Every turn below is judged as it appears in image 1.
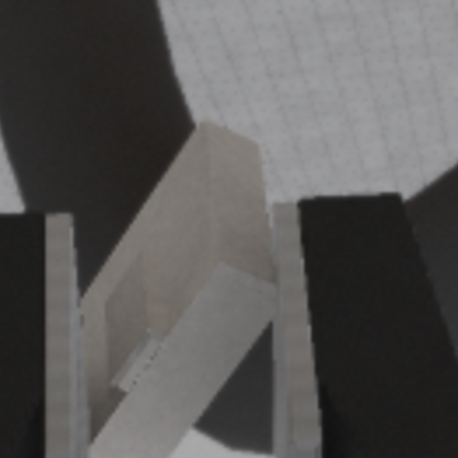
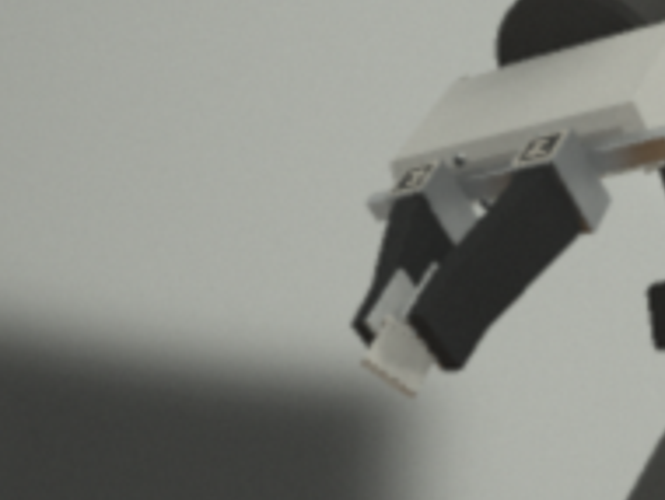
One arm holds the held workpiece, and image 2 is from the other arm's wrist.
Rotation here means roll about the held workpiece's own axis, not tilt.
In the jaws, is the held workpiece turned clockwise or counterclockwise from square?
Clockwise

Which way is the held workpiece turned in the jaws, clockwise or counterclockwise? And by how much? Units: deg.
32 degrees clockwise

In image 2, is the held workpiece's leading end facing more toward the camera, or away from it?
Toward

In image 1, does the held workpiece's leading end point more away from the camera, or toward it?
Away
